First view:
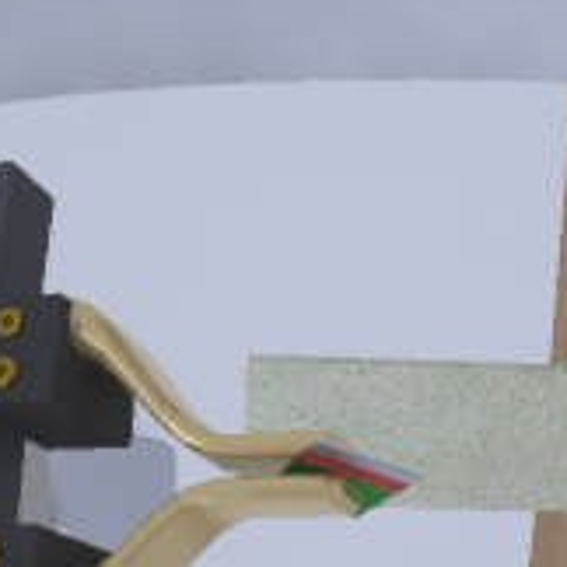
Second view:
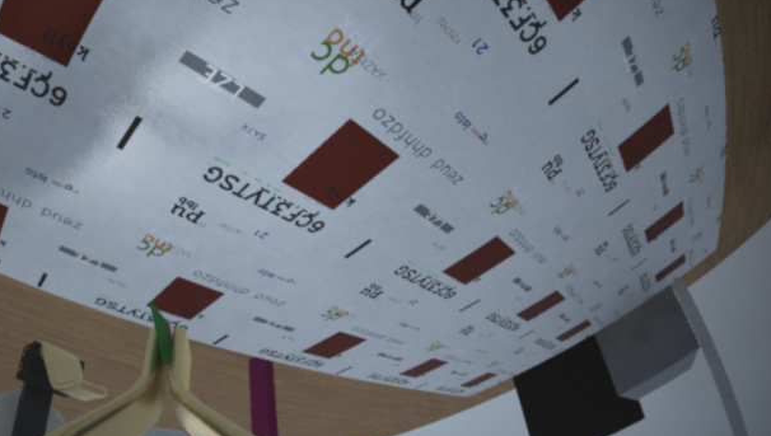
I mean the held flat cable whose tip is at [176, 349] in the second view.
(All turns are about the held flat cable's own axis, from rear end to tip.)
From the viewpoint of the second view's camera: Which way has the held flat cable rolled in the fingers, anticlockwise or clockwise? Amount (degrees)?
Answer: Anticlockwise, 14 degrees
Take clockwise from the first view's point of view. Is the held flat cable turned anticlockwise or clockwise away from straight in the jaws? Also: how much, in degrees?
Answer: Clockwise, 14 degrees
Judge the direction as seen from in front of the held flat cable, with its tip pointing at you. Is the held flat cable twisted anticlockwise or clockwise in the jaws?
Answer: Clockwise
